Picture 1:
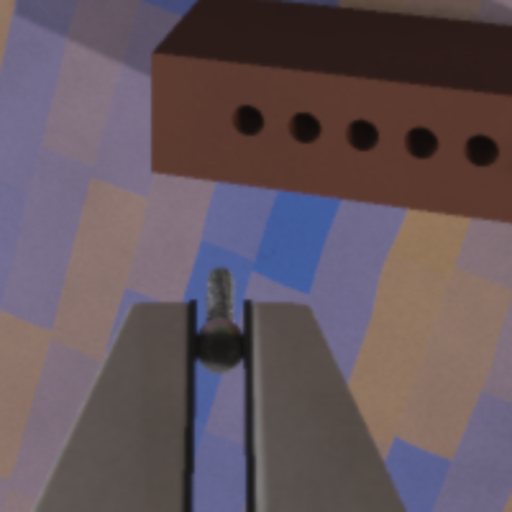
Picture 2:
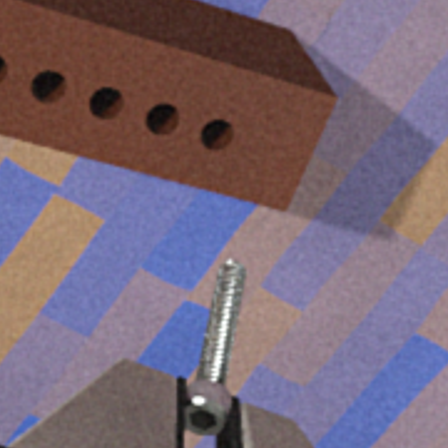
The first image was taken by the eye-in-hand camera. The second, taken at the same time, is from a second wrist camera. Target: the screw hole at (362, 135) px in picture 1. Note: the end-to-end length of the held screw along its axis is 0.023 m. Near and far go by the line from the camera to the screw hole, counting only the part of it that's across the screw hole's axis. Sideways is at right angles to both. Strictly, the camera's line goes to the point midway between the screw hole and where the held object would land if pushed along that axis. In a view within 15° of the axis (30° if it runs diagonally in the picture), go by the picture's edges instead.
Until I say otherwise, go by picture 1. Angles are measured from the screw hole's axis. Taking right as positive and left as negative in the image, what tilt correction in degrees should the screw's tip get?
9°

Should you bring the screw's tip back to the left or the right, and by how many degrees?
The right, 9°

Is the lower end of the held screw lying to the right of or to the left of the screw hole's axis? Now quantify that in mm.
7.3 mm left

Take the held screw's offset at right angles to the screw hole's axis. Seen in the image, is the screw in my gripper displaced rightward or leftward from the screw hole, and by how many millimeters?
Leftward, 7.3 mm

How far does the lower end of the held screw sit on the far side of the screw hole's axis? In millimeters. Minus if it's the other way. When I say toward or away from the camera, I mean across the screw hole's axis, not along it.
4.0

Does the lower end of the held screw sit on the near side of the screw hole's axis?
no

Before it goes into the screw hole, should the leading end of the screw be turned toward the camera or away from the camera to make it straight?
toward

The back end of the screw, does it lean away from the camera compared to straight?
No
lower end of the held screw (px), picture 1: (220, 279)
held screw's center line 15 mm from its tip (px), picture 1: (220, 325)
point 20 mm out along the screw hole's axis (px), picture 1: (330, 202)
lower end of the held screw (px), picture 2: (232, 270)
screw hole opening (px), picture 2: (106, 103)
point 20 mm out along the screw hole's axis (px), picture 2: (129, 173)
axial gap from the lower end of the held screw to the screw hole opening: 39.9 mm
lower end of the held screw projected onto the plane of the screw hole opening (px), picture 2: (167, 114)
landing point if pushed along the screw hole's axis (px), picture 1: (301, 133)
